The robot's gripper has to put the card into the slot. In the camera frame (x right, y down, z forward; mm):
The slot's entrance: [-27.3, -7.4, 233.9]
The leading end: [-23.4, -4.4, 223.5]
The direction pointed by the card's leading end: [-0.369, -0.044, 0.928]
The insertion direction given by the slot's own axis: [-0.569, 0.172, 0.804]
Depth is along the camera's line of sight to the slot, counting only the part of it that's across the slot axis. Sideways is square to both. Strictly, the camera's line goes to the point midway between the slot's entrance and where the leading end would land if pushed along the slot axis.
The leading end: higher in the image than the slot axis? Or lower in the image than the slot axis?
Lower
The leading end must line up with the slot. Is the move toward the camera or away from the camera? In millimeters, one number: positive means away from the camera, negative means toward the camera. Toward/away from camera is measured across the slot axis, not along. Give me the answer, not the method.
4
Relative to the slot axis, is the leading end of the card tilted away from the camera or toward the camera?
Away
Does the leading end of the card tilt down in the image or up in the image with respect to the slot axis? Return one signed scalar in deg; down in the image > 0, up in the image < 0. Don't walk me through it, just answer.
-7
